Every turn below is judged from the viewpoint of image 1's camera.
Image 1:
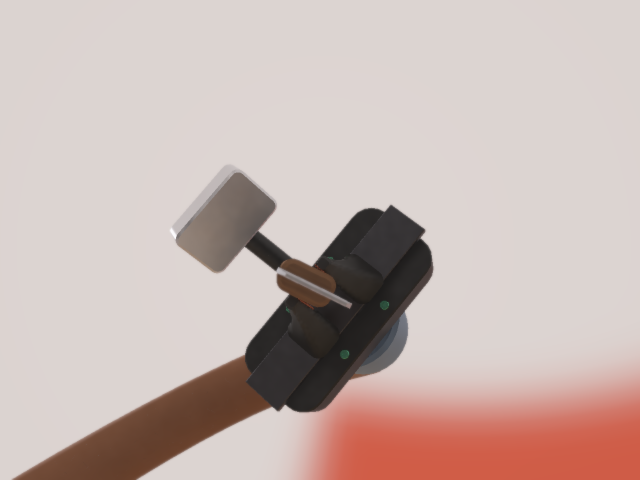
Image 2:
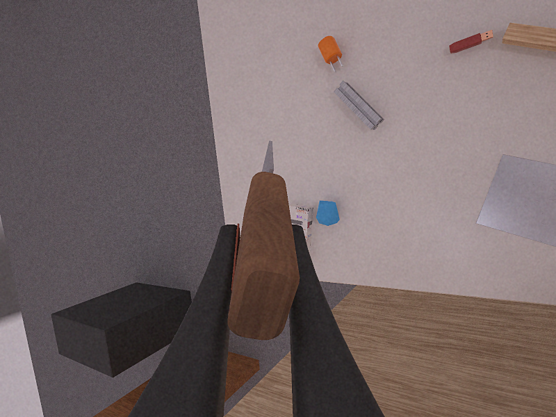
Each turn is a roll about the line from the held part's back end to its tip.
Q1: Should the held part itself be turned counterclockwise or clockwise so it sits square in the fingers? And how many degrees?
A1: Clockwise, 13°
